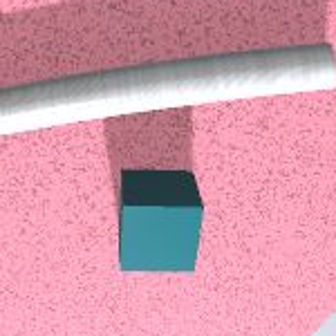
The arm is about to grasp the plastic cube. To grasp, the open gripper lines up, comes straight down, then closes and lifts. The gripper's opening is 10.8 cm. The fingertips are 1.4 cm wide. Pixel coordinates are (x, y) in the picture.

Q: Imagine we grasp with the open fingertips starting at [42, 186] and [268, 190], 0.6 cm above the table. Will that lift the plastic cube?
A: Yes.
